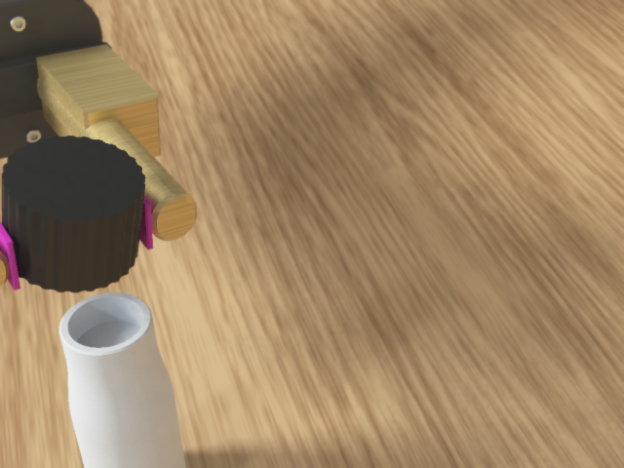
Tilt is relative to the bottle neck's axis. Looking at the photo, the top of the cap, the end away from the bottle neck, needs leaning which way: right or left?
left
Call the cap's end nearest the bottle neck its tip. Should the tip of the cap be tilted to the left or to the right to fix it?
The tip should be tilted to the right.
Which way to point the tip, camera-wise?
Toward the camera.
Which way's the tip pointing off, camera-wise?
Away from the camera.
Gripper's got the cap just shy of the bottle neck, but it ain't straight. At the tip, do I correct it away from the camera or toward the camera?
Toward
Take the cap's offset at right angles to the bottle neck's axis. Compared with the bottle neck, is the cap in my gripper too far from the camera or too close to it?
It's too close to the camera.
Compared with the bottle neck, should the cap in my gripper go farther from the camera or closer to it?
It should go farther from the camera.
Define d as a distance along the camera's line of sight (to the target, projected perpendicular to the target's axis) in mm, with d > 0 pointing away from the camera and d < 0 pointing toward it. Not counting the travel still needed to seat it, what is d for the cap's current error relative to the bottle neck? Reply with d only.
-8.4
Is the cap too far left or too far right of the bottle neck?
left
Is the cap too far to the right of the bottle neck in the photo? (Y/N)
N
